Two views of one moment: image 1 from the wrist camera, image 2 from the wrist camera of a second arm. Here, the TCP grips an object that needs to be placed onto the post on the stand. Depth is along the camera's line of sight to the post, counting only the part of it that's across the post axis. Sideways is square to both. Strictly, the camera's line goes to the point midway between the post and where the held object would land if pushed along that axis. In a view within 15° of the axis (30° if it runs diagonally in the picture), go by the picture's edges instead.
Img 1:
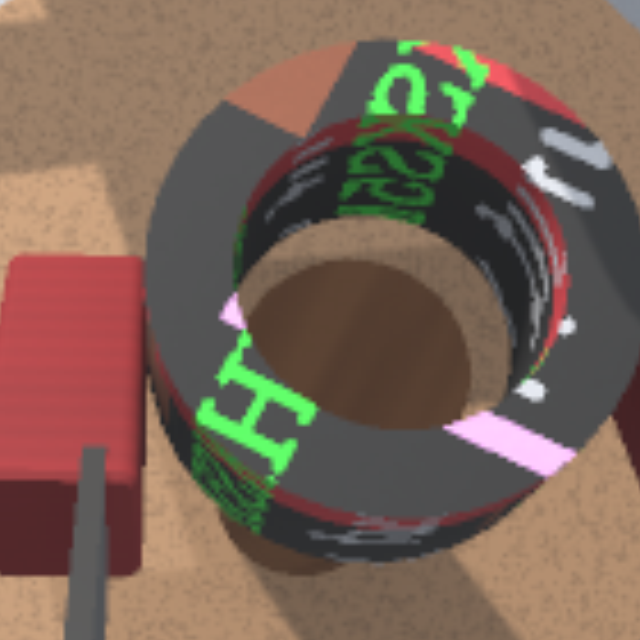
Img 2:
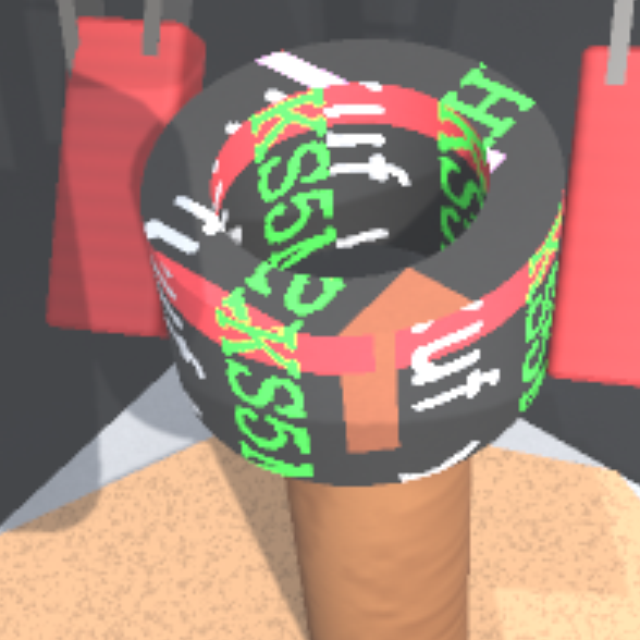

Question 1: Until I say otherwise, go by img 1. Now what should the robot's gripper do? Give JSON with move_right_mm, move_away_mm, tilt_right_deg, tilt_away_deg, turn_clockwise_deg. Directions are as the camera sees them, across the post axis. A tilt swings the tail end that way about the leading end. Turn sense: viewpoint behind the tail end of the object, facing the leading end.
{"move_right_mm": -0.5, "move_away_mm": -0.6, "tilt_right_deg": 0, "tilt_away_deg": 0, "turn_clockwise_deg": 0}
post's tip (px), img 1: [353, 370]
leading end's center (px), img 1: [367, 349]
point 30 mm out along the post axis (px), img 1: [402, 249]
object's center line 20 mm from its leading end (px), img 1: [401, 269]
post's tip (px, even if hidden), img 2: [370, 364]
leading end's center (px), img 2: [360, 334]
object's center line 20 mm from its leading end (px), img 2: [349, 181]
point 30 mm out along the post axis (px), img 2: [355, 131]
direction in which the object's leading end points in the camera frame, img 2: [0.11, 0.60, 0.80]
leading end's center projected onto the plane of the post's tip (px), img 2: [362, 366]
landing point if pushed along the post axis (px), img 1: [361, 365]
